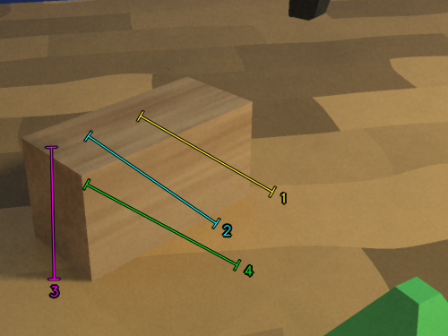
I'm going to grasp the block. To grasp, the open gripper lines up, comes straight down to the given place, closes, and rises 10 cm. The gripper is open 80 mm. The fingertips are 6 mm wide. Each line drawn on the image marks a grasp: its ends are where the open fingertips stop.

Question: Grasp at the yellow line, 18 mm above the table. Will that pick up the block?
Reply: Yes.
